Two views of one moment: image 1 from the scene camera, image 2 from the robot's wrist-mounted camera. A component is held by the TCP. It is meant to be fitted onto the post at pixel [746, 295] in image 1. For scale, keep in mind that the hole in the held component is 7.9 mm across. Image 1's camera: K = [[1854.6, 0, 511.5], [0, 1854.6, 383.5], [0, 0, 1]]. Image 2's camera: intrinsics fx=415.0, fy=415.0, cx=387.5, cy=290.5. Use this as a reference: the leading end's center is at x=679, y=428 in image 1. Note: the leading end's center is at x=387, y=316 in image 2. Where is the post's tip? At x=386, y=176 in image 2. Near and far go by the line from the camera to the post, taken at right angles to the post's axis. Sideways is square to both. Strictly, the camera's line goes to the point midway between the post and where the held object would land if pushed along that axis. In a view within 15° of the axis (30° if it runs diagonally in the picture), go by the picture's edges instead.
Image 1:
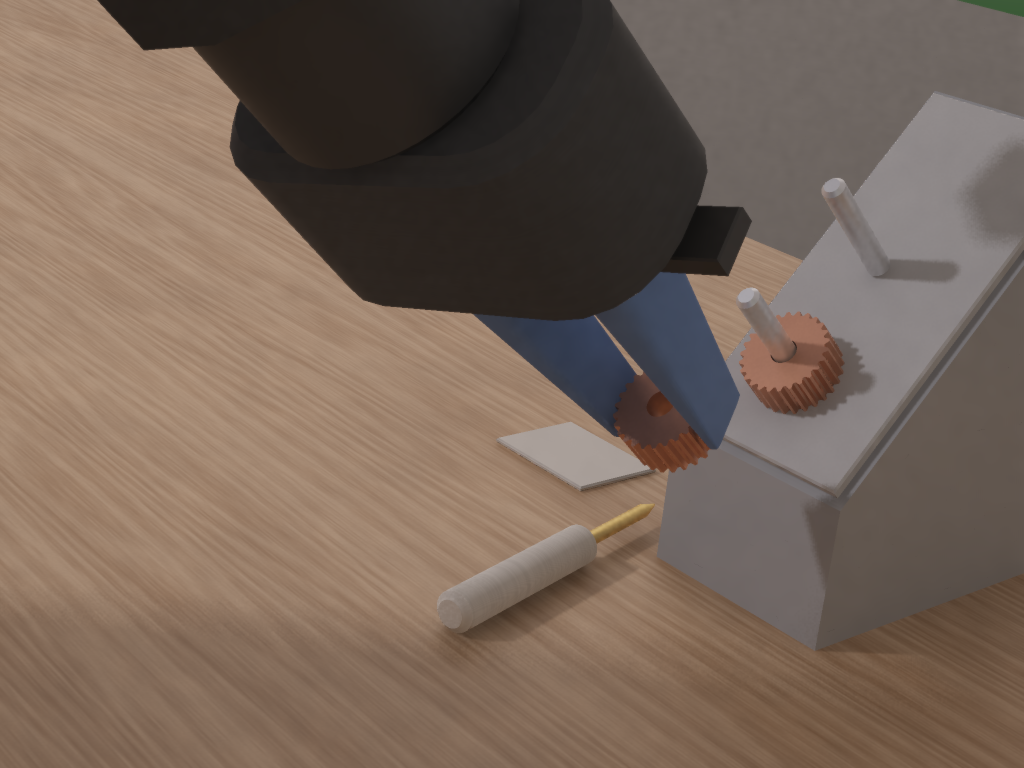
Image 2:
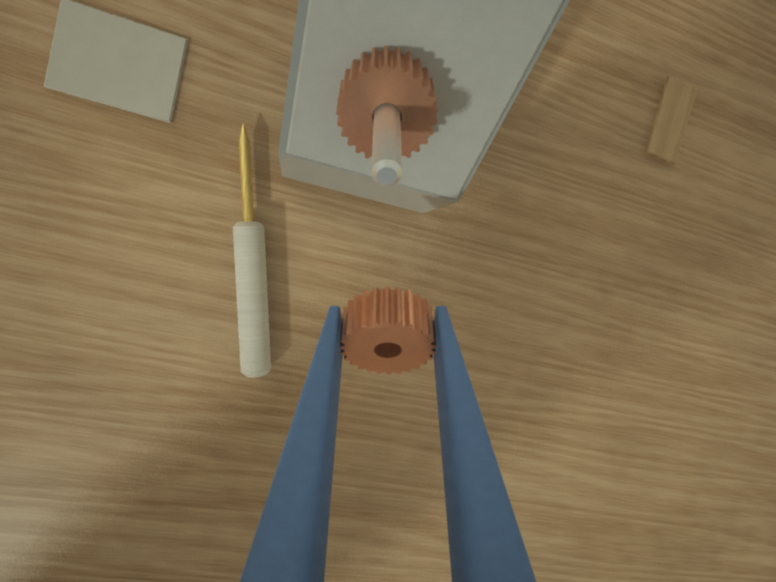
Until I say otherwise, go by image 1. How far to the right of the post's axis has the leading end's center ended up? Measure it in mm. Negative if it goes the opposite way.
-34.5
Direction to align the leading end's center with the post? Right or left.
Right
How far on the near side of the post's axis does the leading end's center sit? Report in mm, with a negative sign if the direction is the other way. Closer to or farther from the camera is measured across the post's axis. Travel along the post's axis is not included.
28.9
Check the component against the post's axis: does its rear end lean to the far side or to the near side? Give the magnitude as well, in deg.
0 deg
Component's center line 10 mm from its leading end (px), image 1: x=663, y=407
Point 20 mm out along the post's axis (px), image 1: x=716, y=251
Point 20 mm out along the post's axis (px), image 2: x=386, y=236
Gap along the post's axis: 4.7 mm
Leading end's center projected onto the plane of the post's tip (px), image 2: x=387, y=304
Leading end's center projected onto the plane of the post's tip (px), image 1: x=687, y=437
